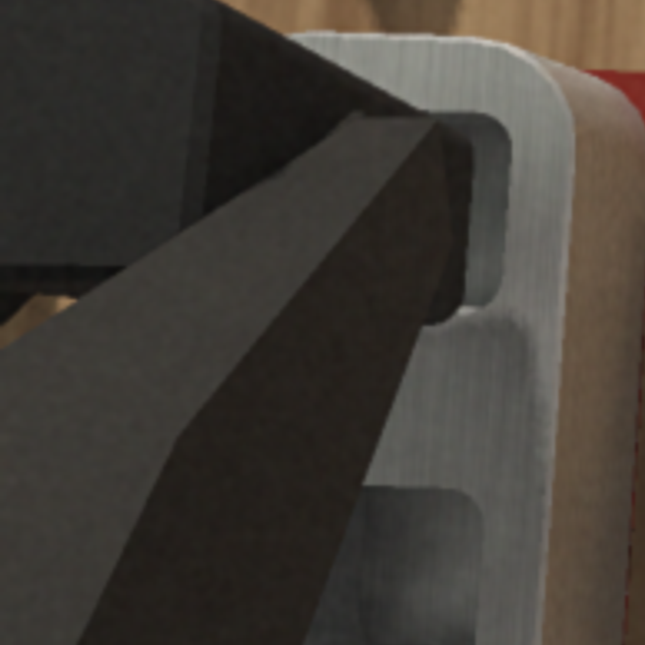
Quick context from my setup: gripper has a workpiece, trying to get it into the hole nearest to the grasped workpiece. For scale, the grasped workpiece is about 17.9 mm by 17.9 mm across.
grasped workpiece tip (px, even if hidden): (371, 226)
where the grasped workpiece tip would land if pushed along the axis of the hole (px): (423, 228)

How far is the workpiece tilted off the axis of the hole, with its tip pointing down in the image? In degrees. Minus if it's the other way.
5

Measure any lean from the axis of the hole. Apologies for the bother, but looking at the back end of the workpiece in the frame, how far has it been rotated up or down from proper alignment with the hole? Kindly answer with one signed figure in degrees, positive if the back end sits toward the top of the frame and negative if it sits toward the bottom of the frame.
+5°
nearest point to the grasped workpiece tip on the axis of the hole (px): (353, 206)
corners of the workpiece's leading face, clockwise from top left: (288, 137), (469, 138), (456, 316), (271, 316)

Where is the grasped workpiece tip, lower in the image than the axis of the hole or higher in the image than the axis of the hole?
lower

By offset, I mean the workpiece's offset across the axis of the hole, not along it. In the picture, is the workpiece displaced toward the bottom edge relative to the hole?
Yes

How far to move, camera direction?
2 mm away from the camera.
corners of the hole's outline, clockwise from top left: (315, 106), (515, 113), (499, 315), (297, 308)
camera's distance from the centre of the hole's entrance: 17.7 cm
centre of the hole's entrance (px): (407, 210)

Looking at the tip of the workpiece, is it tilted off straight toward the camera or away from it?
Away
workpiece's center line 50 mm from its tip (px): (88, 139)
